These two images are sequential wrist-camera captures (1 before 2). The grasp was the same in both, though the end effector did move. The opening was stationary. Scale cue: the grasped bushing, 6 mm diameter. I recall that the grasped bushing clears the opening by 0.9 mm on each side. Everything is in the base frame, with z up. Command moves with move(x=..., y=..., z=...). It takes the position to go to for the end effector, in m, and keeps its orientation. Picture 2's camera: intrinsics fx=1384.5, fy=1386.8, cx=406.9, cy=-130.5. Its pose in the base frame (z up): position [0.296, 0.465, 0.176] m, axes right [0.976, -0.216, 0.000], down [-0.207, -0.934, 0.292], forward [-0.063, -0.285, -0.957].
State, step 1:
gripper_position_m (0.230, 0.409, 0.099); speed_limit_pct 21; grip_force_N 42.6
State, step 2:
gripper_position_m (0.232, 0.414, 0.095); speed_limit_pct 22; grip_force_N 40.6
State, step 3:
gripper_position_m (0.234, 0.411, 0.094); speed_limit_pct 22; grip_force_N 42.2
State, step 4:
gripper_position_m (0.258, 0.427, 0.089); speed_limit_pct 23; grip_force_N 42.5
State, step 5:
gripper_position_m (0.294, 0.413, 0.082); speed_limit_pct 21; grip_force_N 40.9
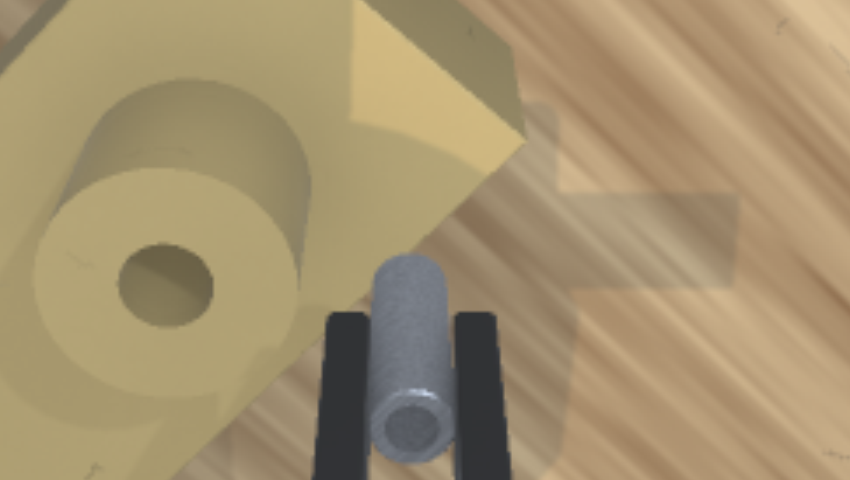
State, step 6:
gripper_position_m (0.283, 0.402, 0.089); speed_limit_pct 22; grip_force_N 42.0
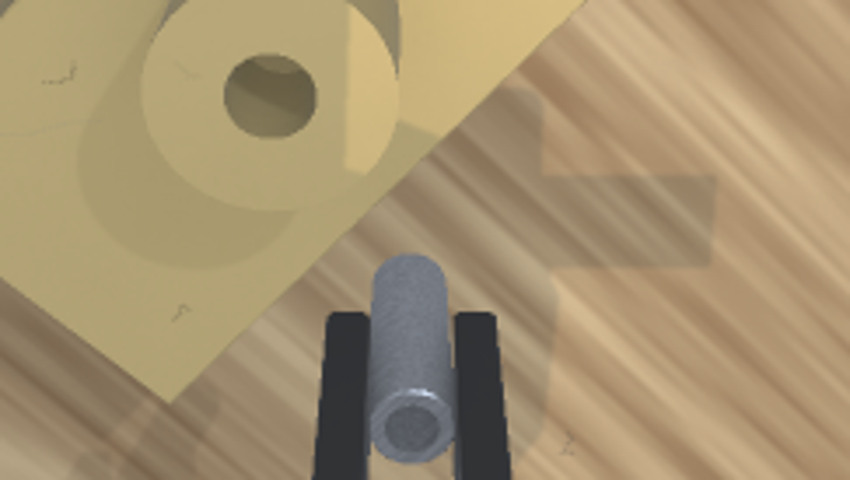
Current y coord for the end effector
0.402

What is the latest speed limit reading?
22%

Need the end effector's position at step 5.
(0.294, 0.413, 0.082)
